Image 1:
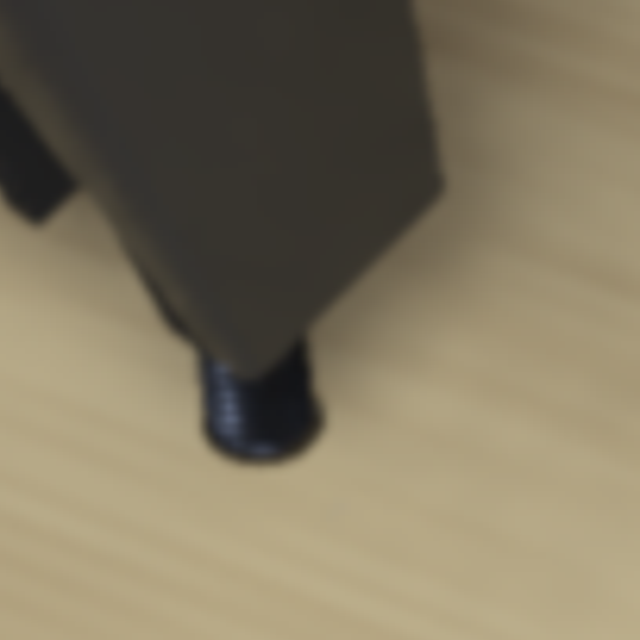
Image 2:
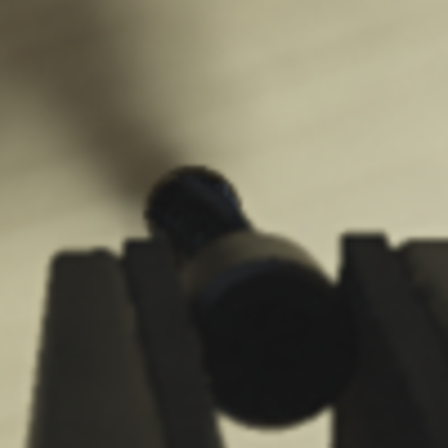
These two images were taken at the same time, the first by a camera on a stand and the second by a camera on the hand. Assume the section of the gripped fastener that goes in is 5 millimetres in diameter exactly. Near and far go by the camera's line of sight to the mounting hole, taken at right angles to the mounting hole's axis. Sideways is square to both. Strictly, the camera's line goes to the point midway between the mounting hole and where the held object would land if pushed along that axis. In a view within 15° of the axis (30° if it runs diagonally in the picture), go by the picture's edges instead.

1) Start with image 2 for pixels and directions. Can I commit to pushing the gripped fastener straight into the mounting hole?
Yes. It's lined up and straight, so push it straight in.
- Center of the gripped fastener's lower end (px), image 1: (260, 417)
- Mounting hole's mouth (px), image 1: (263, 420)
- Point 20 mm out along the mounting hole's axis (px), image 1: (225, 97)
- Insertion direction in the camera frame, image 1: [0.04, 0.64, 0.77]
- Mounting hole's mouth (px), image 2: (193, 214)
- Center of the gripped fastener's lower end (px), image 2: (192, 216)
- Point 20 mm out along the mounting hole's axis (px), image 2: (264, 331)
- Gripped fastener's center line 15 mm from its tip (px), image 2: (244, 300)
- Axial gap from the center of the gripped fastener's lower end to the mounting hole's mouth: 0.2 mm
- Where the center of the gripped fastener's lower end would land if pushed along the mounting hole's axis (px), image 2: (191, 215)
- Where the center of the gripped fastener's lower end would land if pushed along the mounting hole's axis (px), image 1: (260, 420)
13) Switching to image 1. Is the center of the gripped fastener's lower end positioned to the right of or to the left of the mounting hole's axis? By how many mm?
0.1 mm left
